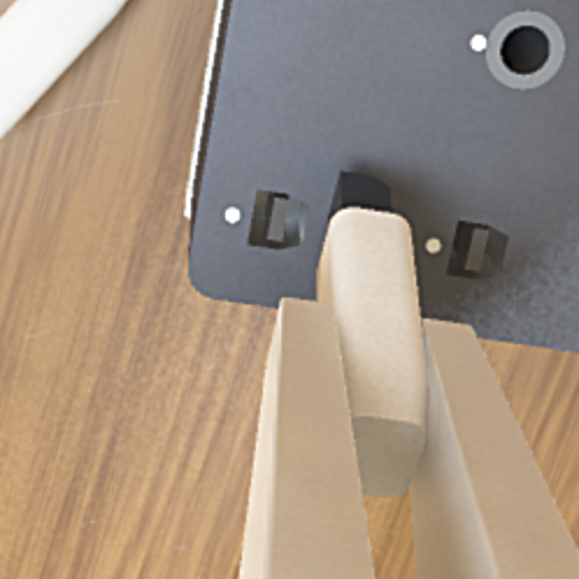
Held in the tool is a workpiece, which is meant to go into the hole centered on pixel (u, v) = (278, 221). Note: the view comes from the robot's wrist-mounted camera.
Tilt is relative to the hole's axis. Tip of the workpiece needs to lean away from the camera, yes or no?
Yes

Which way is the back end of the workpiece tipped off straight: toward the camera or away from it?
The back end is tipped away from the camera.

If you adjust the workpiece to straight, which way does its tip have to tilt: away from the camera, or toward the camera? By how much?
Away from the camera, 17 degrees

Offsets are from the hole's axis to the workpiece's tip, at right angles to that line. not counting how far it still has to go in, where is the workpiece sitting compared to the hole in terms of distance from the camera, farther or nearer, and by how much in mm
nearer, 2.2 mm

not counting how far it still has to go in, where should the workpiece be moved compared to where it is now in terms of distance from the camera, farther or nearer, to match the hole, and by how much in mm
farther, 2.2 mm

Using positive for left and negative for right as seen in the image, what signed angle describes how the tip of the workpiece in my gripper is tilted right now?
-7°

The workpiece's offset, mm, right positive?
11.9 mm

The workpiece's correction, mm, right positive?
-11.9 mm

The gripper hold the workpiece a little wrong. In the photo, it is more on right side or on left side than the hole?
Right side
